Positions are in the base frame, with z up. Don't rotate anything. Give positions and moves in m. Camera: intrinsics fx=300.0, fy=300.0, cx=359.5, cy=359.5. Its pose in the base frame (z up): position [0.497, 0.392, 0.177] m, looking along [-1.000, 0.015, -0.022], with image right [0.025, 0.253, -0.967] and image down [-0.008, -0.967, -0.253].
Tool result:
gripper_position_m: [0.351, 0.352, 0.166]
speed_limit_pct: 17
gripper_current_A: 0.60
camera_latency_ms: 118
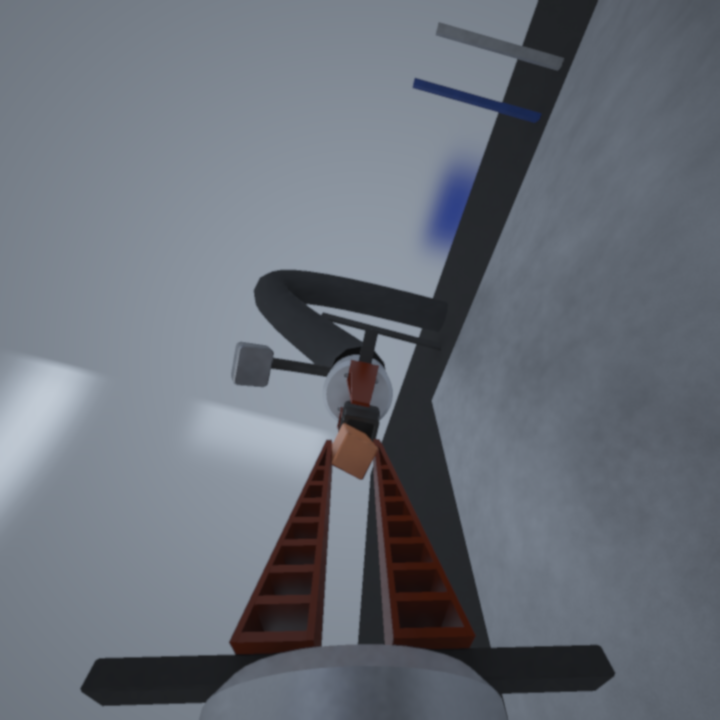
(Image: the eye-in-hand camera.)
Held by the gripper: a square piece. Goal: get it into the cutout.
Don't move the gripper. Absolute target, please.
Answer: [0.351, 0.352, 0.166]
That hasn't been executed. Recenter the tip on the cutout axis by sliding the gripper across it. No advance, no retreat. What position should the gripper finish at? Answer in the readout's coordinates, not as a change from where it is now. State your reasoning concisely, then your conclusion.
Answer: Now at [0.351, 0.352, 0.166]
Move by [0.000, -0.002, -0.006]
x: 0.351 + 0.000 = 0.351
y: 0.352 - 0.002 = 0.350
z: 0.166 - 0.006 = 0.160
Answer: [0.351, 0.350, 0.160]
